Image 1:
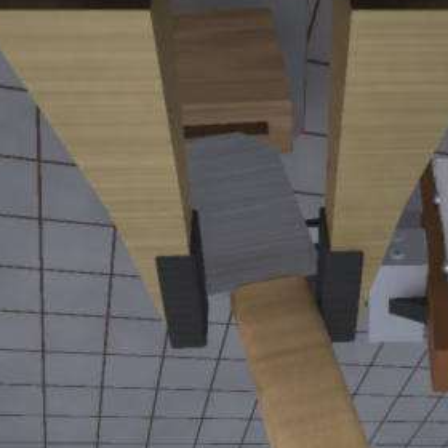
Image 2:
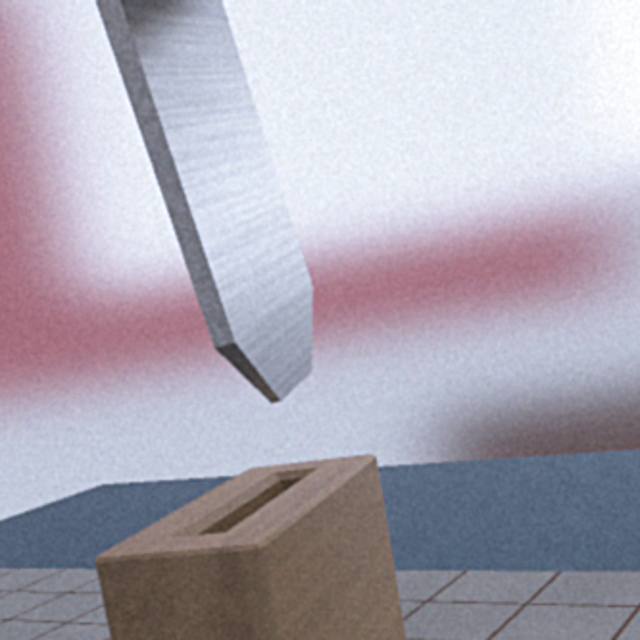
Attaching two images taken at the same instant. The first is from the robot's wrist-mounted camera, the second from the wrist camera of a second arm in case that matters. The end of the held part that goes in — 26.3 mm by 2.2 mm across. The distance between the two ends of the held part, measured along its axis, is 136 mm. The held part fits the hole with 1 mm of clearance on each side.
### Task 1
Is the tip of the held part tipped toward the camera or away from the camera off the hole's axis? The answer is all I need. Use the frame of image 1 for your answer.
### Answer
toward
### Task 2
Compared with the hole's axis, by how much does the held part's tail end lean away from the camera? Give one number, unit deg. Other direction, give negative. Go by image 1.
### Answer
6
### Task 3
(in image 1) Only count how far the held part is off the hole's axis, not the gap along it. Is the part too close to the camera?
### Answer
Yes.
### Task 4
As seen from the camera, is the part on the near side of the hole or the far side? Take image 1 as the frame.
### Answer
near
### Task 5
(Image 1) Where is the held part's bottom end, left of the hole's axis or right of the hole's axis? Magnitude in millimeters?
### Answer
left, 0.1 mm
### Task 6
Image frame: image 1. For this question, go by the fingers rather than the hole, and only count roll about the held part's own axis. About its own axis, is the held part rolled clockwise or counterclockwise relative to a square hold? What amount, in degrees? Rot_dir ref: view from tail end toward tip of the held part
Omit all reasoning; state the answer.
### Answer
clockwise, 1°
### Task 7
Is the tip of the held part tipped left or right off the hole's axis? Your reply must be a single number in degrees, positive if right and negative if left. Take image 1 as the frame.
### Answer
-8
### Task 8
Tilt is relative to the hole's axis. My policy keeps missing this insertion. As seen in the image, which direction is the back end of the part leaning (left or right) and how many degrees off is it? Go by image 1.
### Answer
Right, 8 degrees
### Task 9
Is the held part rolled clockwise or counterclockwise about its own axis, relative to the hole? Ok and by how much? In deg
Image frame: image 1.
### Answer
0°
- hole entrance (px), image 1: (218, 132)
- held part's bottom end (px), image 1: (218, 136)
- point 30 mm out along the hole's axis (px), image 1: (225, 204)
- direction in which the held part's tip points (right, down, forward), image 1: [-0.29, -0.80, 0.53]
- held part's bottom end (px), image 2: (292, 387)
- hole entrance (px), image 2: (253, 498)
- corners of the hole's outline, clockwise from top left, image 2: (182, 534), (278, 472), (311, 469), (220, 530)
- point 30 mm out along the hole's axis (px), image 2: (202, 220)
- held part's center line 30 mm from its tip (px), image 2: (198, 100)
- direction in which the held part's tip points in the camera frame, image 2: [0.32, 0.92, 0.23]
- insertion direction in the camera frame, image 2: [0.18, 0.97, 0.14]
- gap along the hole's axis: 11.3 mm
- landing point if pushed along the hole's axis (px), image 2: (310, 491)
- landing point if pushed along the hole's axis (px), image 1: (215, 111)
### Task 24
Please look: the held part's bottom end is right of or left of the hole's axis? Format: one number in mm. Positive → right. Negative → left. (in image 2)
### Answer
6.2
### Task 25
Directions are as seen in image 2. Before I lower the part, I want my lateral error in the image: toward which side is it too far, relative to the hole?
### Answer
The right.
